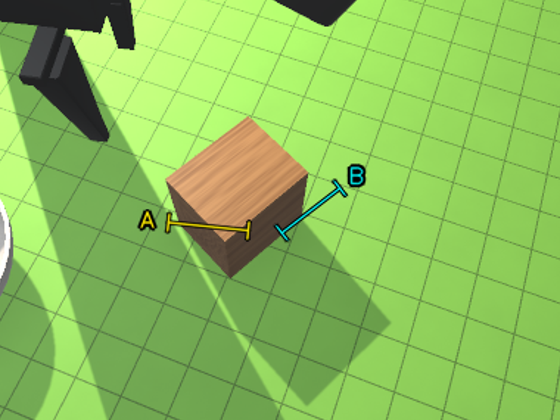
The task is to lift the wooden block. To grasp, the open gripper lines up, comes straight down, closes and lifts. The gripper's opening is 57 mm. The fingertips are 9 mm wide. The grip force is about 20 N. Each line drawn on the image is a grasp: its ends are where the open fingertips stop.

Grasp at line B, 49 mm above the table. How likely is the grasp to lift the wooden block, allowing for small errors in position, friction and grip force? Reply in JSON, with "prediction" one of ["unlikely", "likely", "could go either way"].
{"prediction": "unlikely"}
